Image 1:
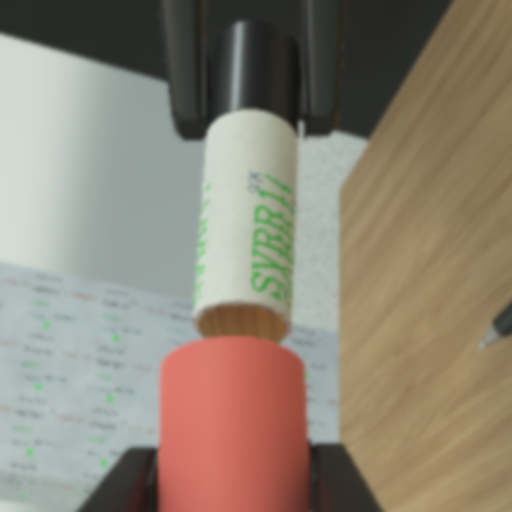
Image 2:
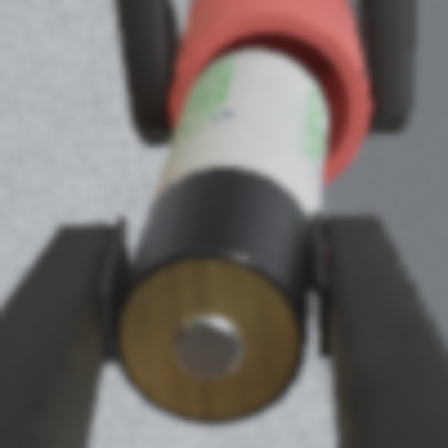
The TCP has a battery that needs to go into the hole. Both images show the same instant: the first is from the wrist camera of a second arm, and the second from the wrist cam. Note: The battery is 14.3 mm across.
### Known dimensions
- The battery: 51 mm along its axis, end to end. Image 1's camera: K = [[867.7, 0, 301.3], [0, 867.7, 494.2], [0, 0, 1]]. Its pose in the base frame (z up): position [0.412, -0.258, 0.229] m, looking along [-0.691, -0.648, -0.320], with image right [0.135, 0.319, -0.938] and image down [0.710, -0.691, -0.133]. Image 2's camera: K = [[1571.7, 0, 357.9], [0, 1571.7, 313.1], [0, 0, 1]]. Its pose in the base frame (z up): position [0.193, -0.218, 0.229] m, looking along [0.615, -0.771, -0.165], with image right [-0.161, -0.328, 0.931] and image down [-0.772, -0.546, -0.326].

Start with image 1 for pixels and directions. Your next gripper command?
Tilt the battery's back end 3.6° left, pivoting on its tip. Move the battery 1.4 mm left and 1.0 mm away from the camera. Then push it straight in.
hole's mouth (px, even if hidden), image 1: [233, 368]
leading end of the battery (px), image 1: [242, 328]
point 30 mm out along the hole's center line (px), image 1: [231, 190]
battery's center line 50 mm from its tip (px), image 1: [257, 55]
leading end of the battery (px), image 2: [255, 119]
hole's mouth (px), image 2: [270, 109]
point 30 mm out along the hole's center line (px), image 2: [270, 211]
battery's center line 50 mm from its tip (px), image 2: [208, 342]
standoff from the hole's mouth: 6.0 mm
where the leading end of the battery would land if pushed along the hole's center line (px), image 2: [256, 102]
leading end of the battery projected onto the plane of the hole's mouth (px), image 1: [242, 365]

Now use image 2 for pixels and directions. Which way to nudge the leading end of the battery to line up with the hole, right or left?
right

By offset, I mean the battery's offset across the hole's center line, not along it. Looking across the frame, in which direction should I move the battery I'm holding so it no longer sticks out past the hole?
To the right.

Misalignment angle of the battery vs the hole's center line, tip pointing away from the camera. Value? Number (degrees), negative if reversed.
-1.4
